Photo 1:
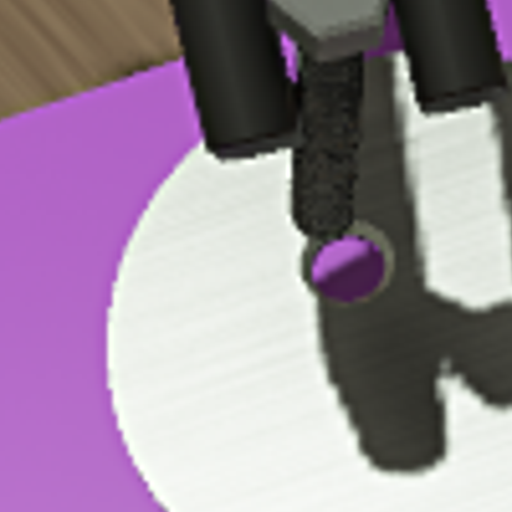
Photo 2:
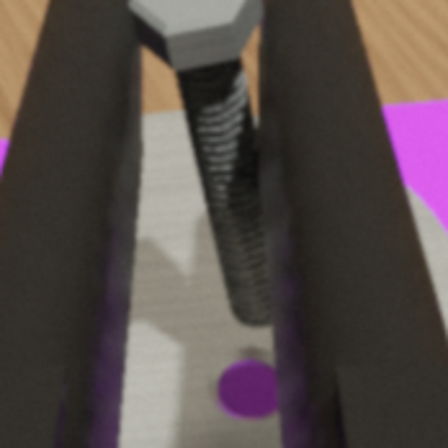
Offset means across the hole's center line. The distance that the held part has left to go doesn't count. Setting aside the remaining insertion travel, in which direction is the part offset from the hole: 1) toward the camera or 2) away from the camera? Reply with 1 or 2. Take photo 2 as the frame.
2
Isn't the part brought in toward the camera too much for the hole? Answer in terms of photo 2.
No
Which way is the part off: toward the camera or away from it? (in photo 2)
Away from the camera, 0.9 mm.
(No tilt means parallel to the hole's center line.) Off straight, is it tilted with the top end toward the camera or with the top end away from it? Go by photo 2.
Top away
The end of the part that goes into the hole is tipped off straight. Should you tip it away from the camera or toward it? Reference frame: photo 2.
away
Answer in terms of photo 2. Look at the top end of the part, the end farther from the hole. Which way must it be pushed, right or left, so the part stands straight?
Right
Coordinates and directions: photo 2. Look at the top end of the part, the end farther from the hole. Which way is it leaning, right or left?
Left
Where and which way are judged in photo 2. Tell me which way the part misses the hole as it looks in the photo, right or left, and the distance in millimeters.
Right, 0.7 millimeters
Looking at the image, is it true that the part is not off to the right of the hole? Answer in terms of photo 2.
No
